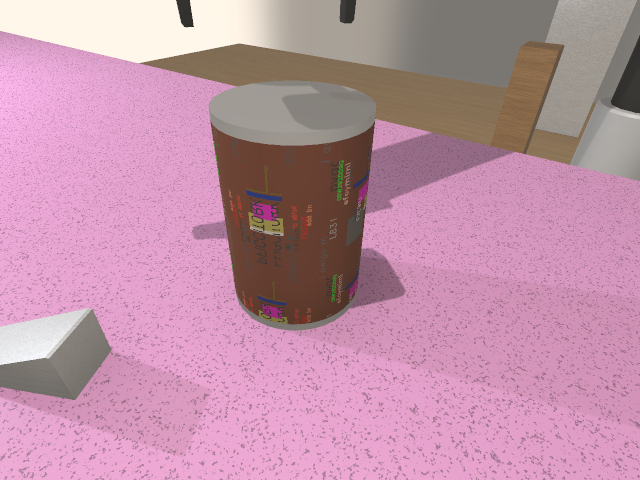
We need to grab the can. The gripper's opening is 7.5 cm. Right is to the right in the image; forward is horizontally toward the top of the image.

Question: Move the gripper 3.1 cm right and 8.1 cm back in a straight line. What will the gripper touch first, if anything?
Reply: Nothing
